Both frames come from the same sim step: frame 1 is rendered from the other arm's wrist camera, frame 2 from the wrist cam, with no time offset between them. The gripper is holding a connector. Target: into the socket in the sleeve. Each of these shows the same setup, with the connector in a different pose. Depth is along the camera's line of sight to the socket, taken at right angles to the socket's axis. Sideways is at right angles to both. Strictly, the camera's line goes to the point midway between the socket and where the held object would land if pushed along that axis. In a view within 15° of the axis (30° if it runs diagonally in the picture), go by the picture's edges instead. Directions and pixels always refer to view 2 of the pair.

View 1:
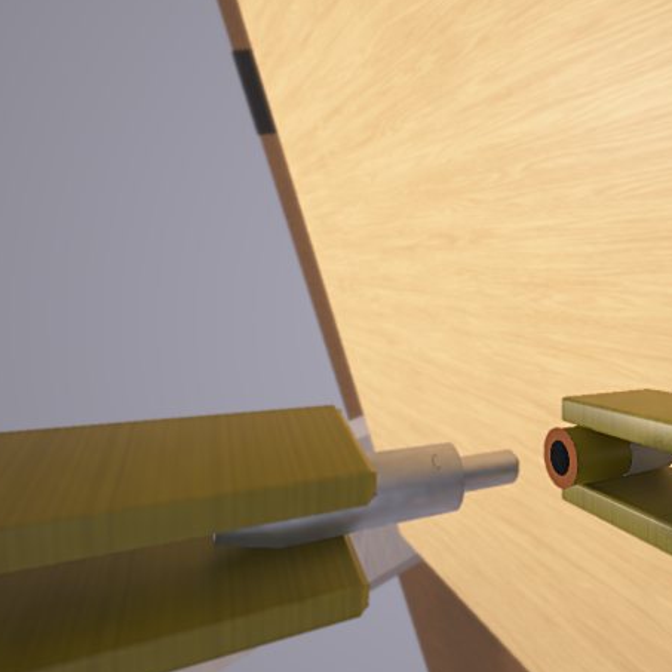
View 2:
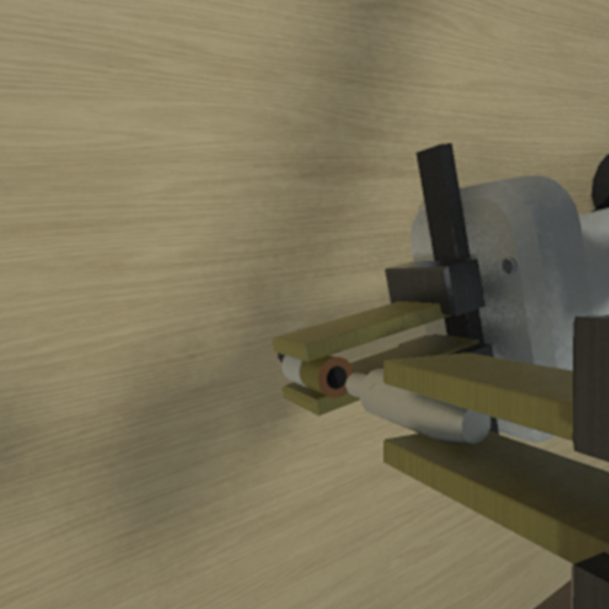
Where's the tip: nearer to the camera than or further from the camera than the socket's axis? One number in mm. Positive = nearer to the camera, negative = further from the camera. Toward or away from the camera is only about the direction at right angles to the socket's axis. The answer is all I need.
0
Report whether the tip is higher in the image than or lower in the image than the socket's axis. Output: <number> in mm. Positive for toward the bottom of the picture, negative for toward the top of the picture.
0
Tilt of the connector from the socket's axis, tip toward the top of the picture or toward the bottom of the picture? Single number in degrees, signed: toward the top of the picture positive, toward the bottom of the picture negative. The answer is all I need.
0
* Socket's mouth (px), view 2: (336,377)
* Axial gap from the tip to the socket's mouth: 9 mm

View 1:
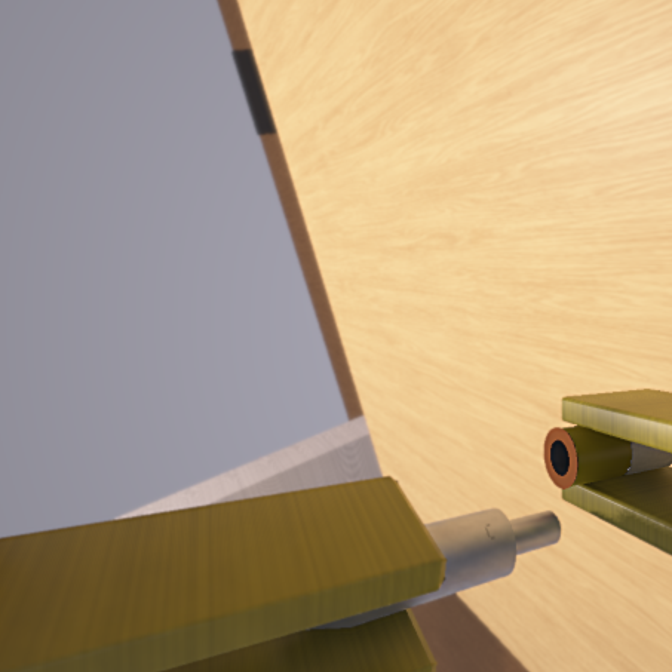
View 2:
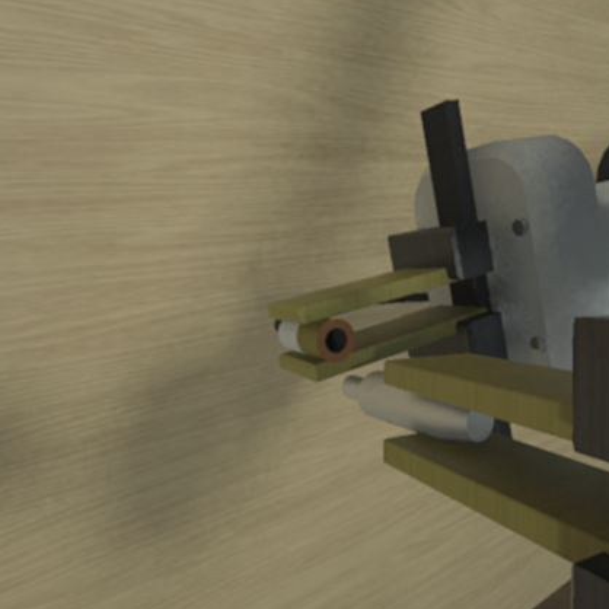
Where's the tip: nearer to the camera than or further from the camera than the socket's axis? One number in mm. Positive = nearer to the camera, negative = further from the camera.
-6
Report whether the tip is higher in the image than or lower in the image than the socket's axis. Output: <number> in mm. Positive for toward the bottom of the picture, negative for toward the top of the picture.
9
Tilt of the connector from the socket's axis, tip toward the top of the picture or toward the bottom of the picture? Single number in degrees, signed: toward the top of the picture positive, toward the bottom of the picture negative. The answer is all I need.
-2
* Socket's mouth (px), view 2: (336,340)
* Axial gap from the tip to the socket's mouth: 1 mm

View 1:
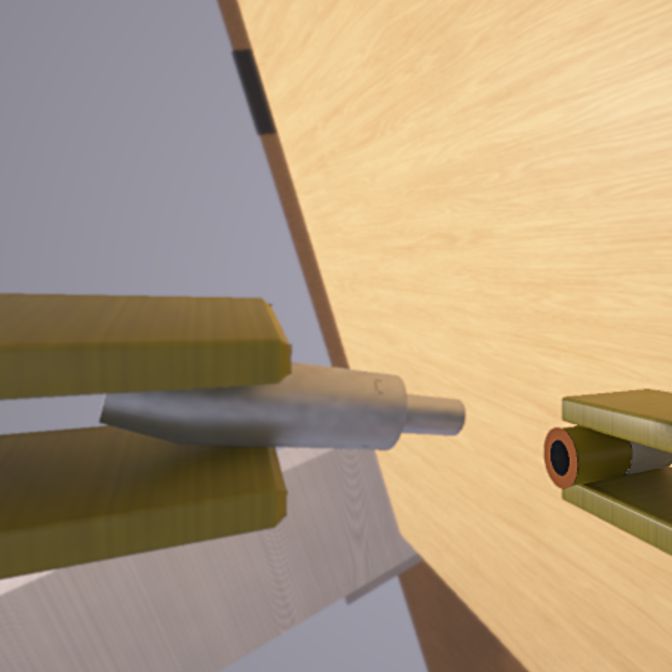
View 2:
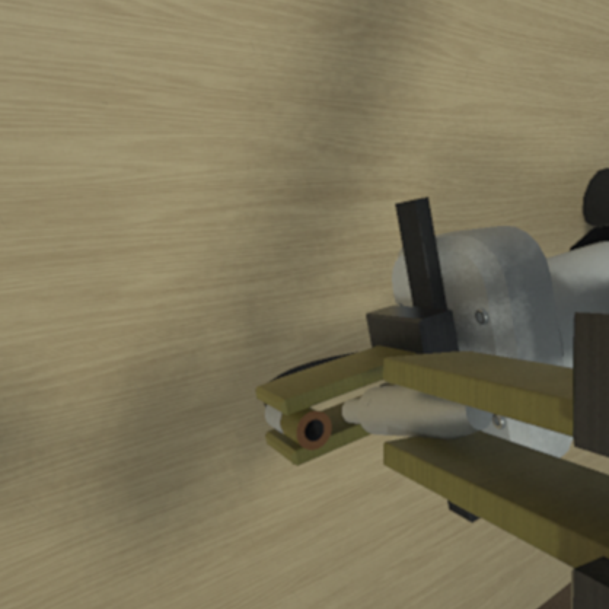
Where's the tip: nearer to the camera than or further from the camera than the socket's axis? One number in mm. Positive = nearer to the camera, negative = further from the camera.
5
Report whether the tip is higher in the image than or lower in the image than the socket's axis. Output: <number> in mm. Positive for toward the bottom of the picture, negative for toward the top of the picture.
-8
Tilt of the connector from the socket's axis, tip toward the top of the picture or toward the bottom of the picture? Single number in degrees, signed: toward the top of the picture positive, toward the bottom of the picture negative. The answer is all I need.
-12
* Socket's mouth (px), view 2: (314,430)
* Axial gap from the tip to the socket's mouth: 19 mm

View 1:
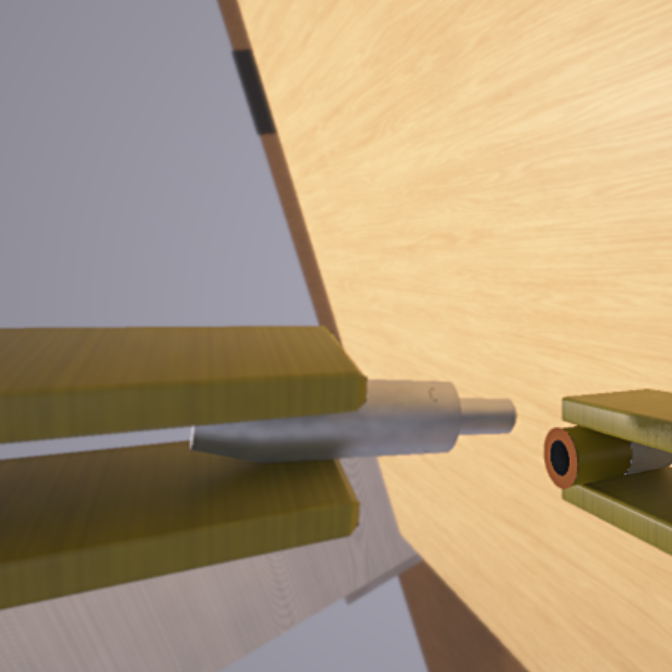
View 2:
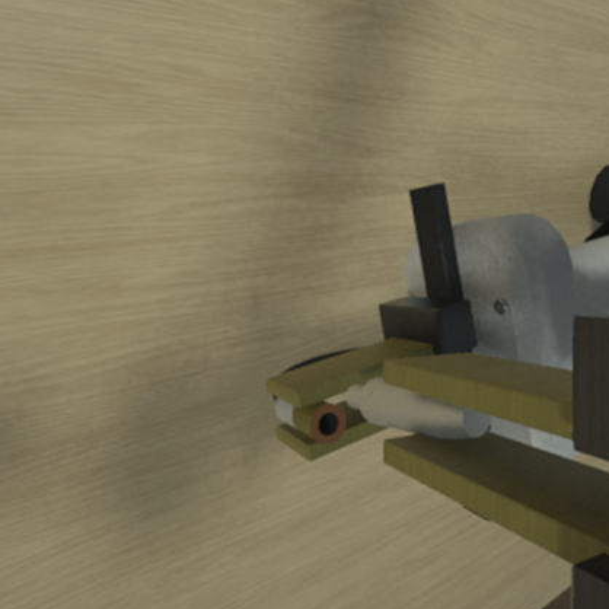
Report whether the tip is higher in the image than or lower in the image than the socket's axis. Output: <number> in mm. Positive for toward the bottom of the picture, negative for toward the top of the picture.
-9
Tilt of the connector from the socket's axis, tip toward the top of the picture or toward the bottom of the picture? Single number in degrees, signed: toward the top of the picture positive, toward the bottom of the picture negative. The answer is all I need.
-5
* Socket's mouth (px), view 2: (328,424)
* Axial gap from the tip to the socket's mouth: 11 mm

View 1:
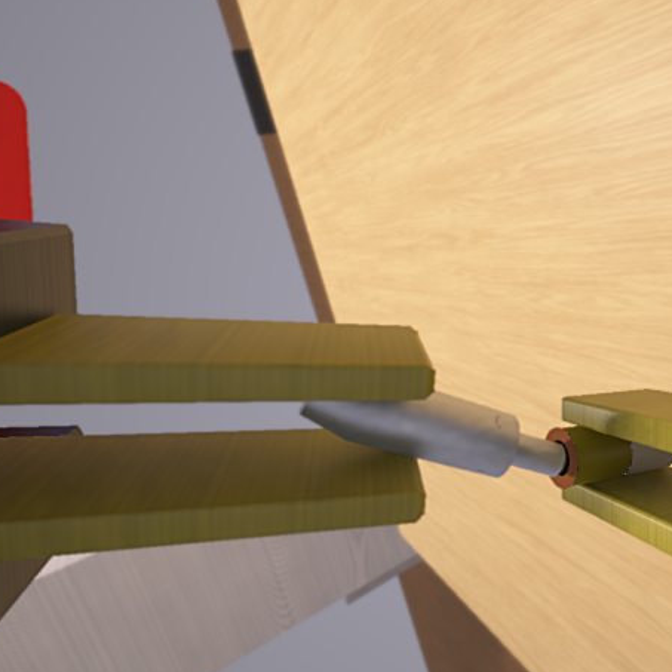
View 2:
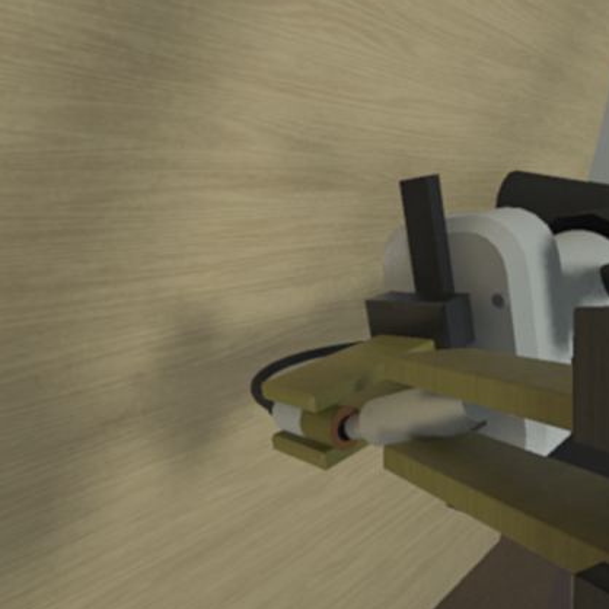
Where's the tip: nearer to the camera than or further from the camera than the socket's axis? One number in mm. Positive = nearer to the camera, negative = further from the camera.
-1
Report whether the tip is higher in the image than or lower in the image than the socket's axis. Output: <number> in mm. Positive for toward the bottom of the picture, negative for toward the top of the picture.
-1
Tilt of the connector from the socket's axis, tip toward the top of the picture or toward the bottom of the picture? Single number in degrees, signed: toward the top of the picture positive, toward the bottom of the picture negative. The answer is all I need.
-14
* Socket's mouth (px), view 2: (347,428)
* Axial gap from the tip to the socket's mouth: 1 mm

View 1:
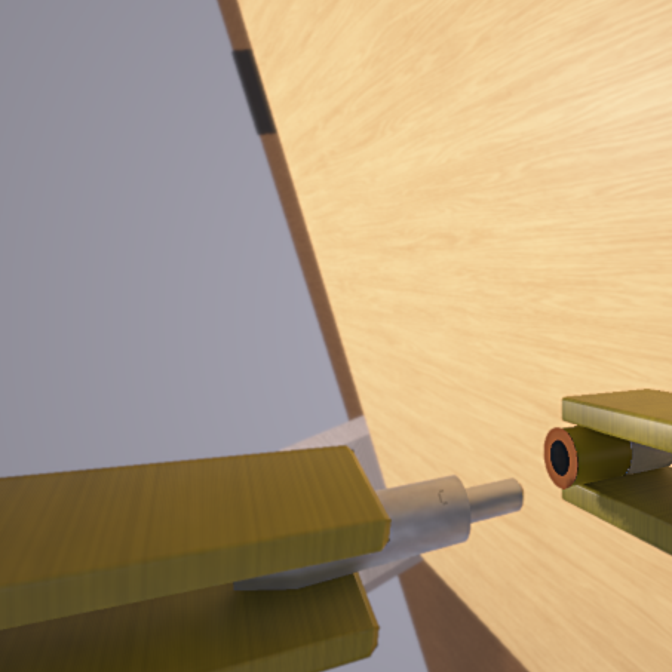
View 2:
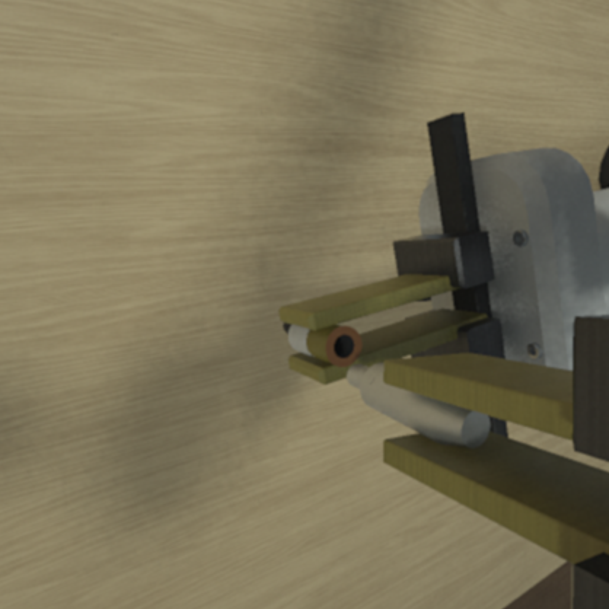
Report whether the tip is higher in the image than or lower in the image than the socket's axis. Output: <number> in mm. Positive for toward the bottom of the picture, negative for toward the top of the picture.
6
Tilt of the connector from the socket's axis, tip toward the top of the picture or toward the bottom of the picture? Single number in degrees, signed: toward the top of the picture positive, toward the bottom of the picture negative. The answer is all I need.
2
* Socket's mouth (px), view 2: (344,346)
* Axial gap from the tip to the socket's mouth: 7 mm
